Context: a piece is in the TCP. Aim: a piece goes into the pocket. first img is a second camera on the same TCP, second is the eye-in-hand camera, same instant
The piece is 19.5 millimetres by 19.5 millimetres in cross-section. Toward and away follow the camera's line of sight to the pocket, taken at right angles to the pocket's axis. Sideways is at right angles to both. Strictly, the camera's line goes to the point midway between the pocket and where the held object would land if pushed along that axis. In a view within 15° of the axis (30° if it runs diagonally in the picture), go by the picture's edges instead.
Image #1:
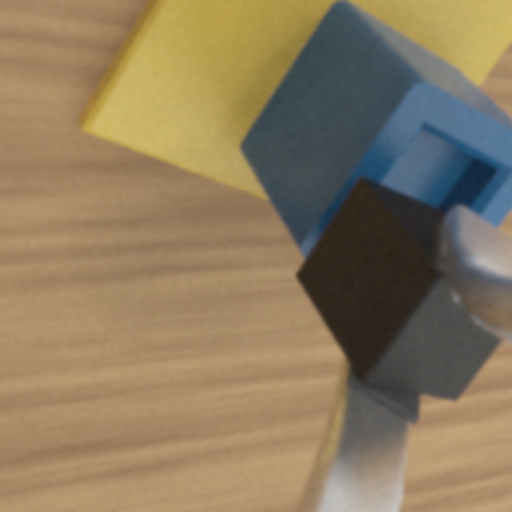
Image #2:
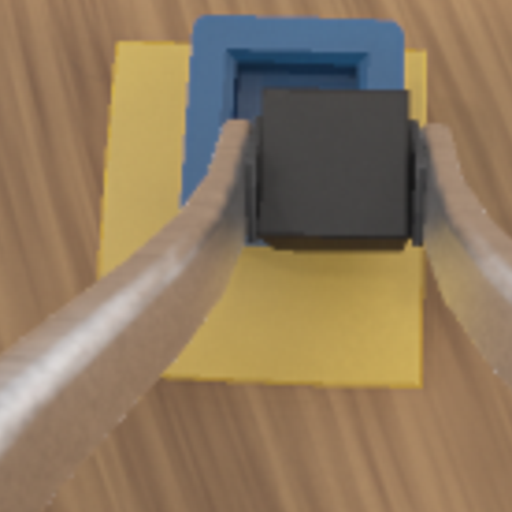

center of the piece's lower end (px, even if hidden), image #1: (372, 241)
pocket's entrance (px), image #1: (431, 202)
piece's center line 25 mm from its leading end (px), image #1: (445, 337)
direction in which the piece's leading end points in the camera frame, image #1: [-0.48, -0.54, 0.69]
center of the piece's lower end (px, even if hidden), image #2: (339, 189)
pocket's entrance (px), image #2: (293, 121)
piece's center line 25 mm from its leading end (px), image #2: (334, 163)
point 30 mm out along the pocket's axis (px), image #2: (284, 73)
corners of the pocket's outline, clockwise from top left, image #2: (234, 58), (358, 62), (355, 186), (227, 182)
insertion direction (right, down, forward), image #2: [-0.03, 0.26, 0.96]
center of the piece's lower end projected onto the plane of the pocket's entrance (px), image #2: (339, 196)
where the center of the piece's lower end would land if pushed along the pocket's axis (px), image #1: (355, 217)

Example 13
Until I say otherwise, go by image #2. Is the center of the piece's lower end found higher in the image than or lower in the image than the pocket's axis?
lower

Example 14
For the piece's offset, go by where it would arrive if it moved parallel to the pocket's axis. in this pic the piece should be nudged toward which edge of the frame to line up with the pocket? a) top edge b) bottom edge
a

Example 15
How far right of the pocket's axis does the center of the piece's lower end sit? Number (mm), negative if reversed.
7.7

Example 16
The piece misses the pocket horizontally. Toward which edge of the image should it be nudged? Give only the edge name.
left

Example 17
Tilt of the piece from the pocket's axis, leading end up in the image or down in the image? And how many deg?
up, 1°

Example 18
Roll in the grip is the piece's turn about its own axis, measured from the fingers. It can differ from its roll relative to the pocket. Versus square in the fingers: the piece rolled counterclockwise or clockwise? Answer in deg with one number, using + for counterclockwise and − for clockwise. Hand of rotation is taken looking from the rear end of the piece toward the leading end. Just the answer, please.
0

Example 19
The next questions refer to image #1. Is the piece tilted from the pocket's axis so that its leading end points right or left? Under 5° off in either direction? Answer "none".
none
